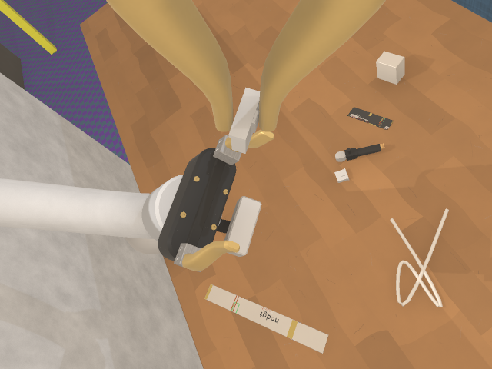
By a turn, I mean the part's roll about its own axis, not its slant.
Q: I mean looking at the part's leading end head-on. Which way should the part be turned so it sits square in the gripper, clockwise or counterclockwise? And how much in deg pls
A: 18.1° clockwise
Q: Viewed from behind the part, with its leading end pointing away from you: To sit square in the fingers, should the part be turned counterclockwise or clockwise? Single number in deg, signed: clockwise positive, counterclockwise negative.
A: -18.1
